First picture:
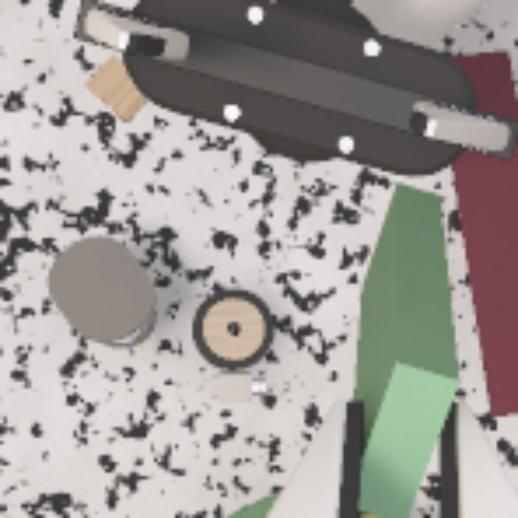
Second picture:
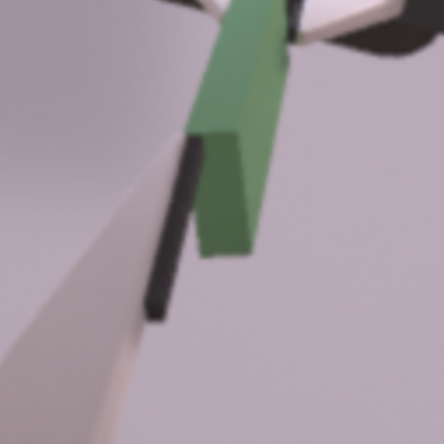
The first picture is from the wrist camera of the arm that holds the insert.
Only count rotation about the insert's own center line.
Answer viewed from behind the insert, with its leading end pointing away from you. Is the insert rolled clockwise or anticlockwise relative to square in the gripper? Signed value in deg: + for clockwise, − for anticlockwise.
18

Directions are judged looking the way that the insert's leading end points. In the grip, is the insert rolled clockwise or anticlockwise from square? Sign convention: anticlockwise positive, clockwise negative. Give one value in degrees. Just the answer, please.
-18

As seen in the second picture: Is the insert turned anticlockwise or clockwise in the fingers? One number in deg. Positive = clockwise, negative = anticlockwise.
-18

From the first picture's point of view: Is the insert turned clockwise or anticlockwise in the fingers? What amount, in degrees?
Clockwise, 18°
